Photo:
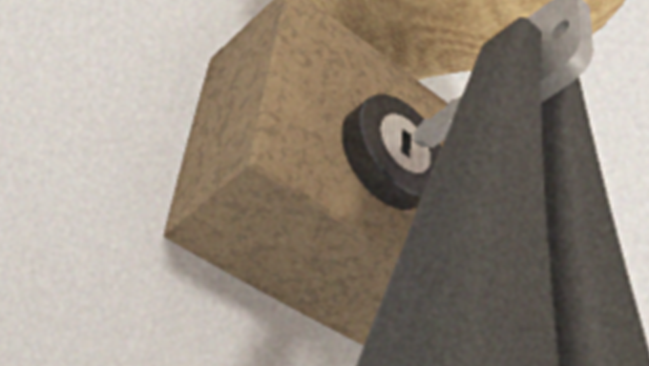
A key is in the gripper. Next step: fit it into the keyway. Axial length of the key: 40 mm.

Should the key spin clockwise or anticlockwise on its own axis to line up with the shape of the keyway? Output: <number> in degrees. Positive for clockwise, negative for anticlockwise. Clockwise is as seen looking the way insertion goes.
-3
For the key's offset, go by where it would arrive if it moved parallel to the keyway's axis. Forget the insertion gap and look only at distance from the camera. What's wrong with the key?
Too close to the camera.
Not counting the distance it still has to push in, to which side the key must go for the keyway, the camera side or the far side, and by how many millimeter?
To the far side, 1.5 mm.
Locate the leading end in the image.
(417, 140)
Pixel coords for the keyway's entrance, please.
(406, 143)
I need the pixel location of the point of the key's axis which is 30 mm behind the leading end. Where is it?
(541, 53)
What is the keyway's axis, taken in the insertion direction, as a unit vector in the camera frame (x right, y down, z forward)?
[-0.74, 0.50, 0.44]
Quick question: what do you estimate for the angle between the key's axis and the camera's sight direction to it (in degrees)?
59°
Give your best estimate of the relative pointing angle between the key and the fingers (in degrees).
92°
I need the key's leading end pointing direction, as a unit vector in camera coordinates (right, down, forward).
[-0.75, 0.51, 0.42]
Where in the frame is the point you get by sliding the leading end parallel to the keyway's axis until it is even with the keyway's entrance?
(404, 149)
